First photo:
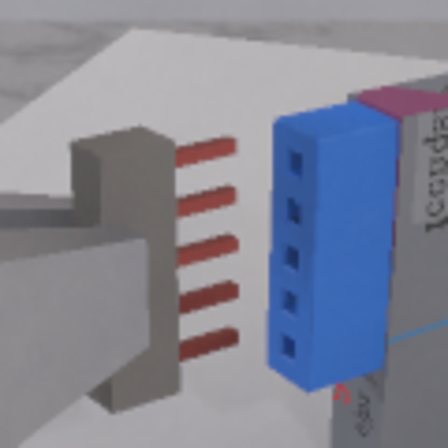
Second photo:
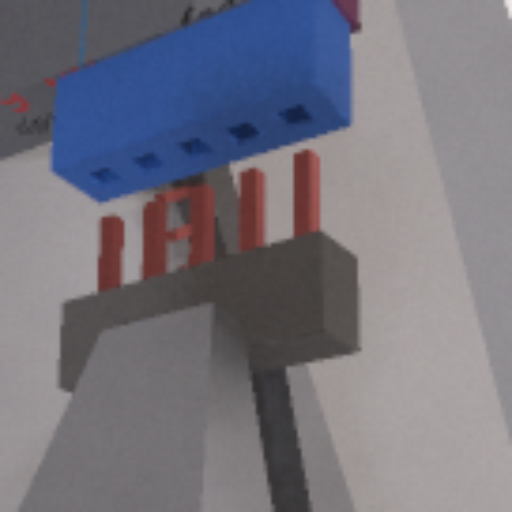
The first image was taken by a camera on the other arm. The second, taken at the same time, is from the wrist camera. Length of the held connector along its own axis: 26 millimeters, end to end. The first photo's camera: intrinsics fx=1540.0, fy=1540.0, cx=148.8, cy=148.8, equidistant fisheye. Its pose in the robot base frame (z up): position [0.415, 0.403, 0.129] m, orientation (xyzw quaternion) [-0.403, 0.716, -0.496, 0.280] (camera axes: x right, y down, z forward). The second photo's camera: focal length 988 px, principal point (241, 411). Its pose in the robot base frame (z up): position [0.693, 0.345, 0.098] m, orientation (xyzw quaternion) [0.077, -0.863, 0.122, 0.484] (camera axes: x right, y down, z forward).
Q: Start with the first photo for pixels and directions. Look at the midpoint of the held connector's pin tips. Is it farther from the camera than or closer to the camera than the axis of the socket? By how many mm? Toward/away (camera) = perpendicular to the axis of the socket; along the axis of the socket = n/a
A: 0.9 mm farther
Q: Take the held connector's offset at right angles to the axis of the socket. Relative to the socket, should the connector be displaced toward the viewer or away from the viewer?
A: Toward the viewer
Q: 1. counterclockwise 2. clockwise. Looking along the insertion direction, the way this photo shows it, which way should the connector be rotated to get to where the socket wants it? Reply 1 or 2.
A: 2
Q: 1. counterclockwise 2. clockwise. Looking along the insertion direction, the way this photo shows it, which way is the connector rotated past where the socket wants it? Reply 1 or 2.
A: 1
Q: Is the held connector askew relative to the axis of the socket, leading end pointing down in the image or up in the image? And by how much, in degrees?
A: 1 degree up
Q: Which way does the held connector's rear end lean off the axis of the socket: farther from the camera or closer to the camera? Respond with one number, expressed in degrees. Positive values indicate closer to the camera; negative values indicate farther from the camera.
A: 1
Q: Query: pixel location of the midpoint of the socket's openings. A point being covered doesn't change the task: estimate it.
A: (290, 258)
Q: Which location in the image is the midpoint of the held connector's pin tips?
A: (233, 242)
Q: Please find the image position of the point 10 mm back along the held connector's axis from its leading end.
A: (180, 256)
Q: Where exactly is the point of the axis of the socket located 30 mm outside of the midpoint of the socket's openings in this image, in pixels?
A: (127, 303)
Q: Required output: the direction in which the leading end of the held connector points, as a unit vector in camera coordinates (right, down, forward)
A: [0.84, -0.19, 0.50]
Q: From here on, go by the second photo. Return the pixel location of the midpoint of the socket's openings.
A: (194, 149)
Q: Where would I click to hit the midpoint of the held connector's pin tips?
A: (203, 189)
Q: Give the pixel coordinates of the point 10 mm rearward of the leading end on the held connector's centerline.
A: (201, 257)
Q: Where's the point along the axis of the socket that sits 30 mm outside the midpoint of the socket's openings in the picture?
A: (187, 348)
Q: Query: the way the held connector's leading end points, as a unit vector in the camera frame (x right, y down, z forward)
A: [0.00, -0.96, 0.27]
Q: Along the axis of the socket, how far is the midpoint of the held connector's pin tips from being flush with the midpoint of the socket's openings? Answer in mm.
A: 8.9 mm
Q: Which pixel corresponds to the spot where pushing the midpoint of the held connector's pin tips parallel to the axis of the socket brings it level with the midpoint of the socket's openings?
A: (204, 131)
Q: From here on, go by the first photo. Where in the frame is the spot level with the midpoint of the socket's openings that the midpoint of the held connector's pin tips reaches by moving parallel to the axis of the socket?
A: (279, 230)
